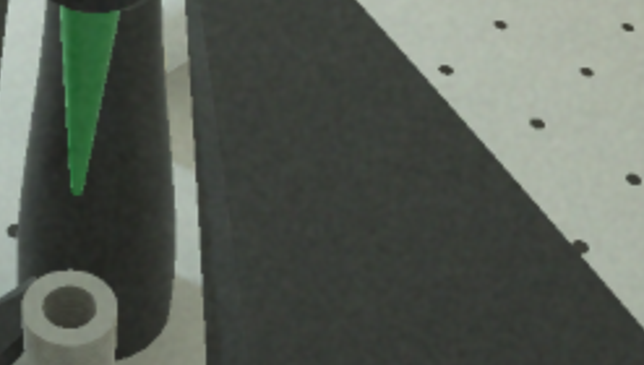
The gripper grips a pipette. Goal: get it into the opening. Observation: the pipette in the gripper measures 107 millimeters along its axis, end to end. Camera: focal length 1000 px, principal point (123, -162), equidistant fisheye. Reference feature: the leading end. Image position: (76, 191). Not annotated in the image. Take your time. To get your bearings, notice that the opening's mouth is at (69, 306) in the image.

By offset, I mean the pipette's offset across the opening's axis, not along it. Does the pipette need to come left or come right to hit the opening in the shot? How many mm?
Left, 1.3 mm
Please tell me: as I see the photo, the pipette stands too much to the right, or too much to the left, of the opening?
Too much to the right
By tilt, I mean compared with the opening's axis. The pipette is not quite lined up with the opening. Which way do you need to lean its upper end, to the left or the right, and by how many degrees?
To the left, 2°
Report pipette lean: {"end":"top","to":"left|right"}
{"end":"top","to":"right"}
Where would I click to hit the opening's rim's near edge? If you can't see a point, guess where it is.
(69, 328)
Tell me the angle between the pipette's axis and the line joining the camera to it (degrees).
42°
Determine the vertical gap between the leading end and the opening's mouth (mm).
35.1 mm
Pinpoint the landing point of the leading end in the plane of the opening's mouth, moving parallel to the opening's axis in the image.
(75, 301)
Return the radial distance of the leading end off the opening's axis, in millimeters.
2.1 mm
